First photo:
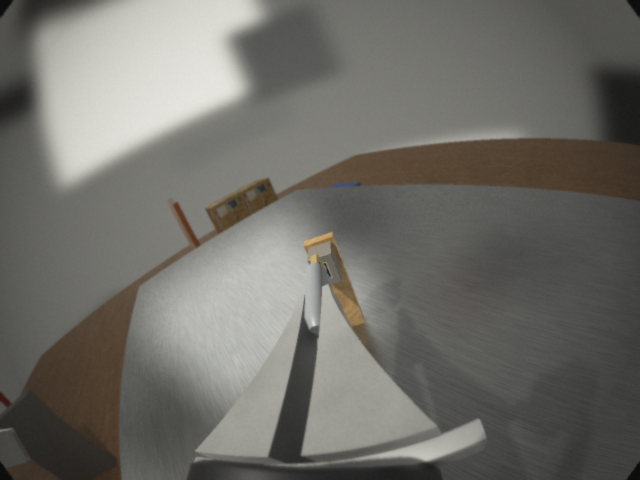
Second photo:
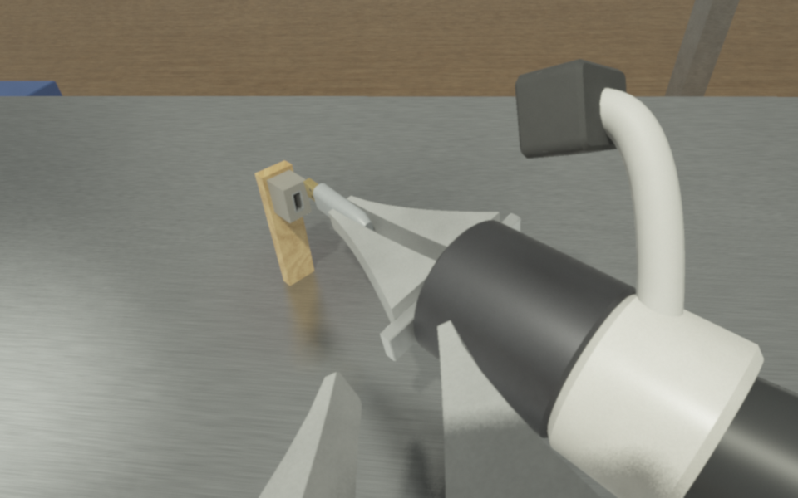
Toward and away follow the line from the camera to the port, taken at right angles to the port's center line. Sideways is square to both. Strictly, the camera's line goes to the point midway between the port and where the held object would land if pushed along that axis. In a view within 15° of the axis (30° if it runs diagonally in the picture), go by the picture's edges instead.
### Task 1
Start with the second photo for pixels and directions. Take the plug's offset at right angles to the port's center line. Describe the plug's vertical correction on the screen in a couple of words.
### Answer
Move it down
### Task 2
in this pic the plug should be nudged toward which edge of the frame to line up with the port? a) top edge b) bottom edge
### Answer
b
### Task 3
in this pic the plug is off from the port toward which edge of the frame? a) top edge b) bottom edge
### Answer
a
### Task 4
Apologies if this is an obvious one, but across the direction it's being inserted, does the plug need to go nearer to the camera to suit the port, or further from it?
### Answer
further
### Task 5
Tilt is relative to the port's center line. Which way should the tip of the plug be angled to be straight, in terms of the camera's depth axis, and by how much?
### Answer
Away from the camera, 5°
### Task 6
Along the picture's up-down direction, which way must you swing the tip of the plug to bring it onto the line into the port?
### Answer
Downward
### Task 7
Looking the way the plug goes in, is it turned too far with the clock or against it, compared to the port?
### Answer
Against it
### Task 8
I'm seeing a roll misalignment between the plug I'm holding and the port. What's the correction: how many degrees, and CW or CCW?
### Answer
9° CW
